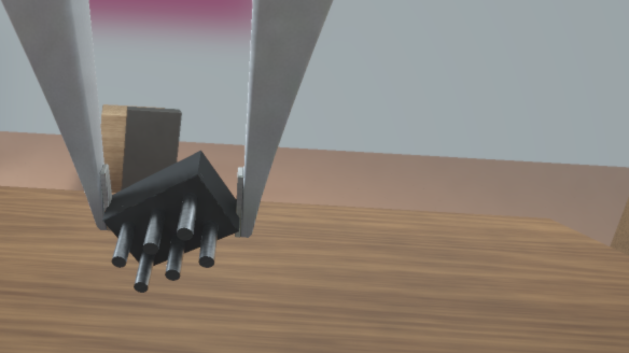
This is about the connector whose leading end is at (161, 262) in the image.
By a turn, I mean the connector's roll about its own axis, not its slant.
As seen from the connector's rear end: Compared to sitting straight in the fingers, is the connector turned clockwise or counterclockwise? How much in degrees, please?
clockwise, 31°
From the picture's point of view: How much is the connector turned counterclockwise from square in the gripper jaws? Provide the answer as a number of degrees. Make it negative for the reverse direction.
31
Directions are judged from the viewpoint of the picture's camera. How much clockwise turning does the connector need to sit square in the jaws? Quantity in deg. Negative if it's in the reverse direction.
31
